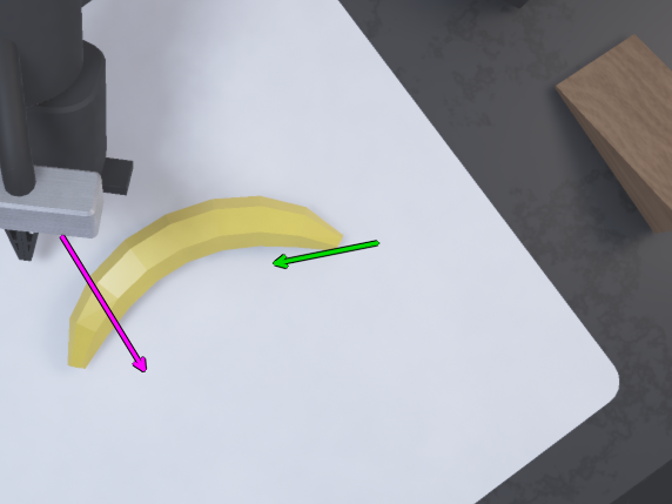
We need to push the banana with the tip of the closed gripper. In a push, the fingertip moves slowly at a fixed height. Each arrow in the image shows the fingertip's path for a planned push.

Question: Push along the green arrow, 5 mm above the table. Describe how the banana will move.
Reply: It slides along with almost no turn.
